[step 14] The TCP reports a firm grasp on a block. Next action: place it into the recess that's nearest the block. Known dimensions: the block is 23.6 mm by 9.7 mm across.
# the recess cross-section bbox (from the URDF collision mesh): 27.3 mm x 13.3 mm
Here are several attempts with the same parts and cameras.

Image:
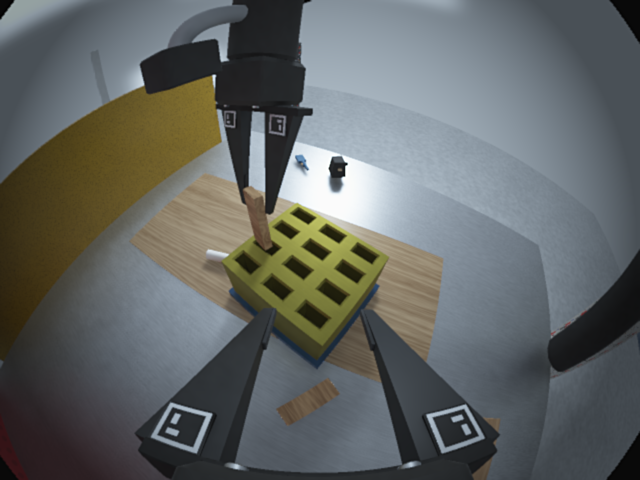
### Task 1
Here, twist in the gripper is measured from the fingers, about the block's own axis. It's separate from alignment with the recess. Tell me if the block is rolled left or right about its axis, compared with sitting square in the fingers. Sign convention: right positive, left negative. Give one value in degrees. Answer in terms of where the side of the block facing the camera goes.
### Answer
-19

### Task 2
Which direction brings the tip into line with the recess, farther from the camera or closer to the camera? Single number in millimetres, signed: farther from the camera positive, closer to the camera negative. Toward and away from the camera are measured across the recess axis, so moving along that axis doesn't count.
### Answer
-3.1

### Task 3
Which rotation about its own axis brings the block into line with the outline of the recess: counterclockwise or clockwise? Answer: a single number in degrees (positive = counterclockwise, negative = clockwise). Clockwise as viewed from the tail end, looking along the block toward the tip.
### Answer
+13

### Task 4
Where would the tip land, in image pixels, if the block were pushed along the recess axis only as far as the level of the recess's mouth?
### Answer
[263, 243]

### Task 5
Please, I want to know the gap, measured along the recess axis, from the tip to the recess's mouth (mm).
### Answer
1.2 mm

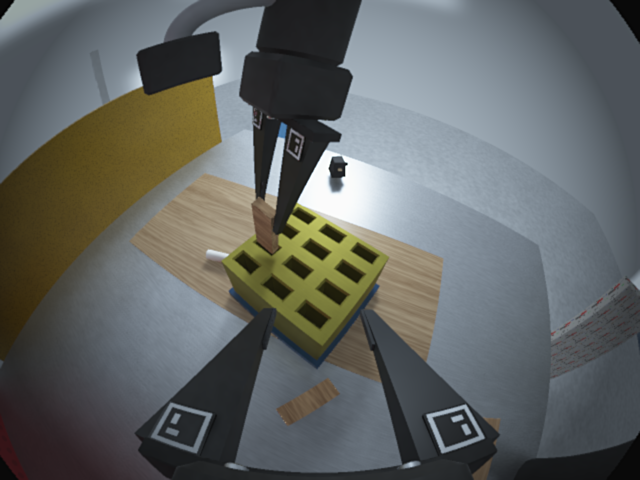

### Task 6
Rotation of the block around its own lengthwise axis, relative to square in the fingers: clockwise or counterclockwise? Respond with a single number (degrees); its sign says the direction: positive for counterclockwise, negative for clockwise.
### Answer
+18

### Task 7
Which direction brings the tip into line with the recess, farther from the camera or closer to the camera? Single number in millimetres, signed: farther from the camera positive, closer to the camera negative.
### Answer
+5.8

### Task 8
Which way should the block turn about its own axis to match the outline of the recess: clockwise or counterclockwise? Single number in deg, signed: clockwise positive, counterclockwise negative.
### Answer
+1

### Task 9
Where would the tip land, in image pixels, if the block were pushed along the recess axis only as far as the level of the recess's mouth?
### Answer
[268, 248]

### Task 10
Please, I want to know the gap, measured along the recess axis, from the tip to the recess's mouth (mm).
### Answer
7.6 mm

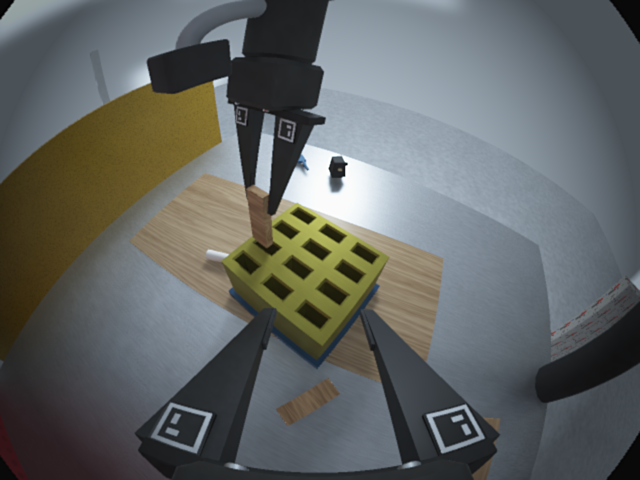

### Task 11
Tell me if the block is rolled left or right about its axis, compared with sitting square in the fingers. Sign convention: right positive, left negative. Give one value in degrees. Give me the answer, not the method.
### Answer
0

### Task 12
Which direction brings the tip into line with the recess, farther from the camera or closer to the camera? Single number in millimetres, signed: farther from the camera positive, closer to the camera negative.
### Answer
-5.8

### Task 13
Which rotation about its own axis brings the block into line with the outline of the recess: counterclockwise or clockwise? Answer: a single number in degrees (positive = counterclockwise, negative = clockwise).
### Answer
0

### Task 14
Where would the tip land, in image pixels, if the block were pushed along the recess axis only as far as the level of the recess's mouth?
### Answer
[262, 241]

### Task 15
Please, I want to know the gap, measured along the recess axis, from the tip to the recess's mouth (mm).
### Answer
1.6 mm

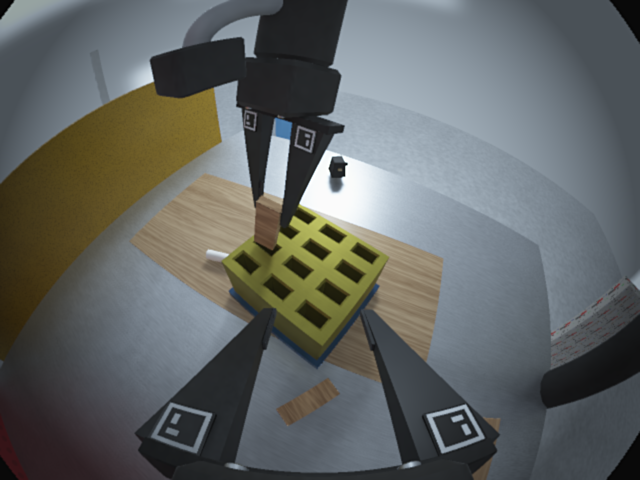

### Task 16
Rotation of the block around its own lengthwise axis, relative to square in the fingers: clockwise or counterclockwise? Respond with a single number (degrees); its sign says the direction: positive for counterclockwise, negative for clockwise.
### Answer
+17

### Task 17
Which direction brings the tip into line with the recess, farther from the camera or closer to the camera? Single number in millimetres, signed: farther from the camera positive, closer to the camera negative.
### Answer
-1.5

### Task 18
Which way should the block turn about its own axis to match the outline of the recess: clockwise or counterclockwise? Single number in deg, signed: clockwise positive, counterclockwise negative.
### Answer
+17

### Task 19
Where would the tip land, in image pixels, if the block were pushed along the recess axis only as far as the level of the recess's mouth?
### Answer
[265, 244]

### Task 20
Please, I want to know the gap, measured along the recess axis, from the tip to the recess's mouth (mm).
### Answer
3.1 mm

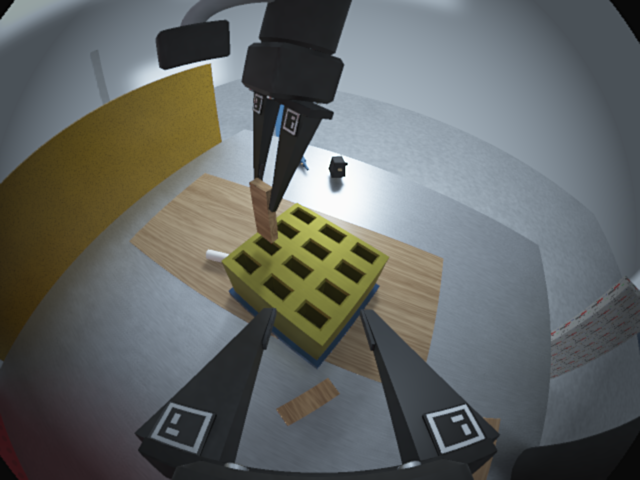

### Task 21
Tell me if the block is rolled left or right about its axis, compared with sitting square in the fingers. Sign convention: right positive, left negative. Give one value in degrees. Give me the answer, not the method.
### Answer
+15

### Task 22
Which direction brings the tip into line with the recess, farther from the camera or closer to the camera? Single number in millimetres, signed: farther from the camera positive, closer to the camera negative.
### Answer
-2.7

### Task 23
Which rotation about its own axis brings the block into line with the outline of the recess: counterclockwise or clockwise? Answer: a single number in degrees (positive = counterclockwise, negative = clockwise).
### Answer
+1

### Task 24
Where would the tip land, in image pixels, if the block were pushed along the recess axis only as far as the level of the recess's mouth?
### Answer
[268, 242]

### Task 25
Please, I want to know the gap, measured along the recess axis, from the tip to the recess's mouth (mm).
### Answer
12.4 mm

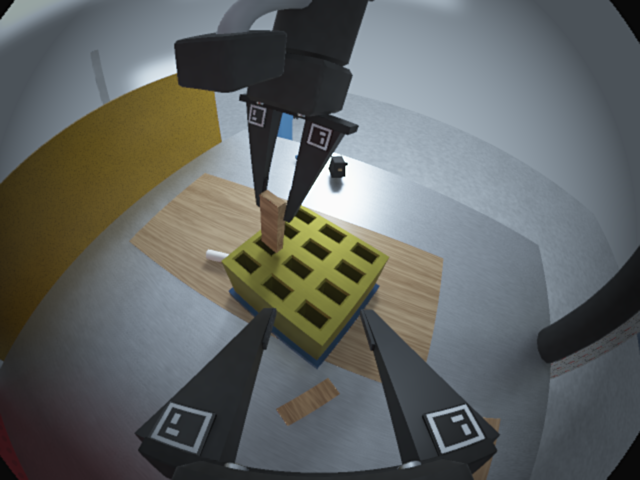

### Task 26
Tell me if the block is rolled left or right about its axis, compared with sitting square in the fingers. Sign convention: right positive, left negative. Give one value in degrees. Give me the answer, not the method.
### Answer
-10

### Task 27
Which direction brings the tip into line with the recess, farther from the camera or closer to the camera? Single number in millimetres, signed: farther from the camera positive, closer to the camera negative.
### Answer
+5.3

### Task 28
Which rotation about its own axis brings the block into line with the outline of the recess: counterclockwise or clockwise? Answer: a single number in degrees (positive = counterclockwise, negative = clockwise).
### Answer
+1

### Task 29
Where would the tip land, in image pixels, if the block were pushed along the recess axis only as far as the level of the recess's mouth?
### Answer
[272, 247]

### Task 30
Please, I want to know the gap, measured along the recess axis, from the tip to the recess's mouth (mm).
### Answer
5.9 mm
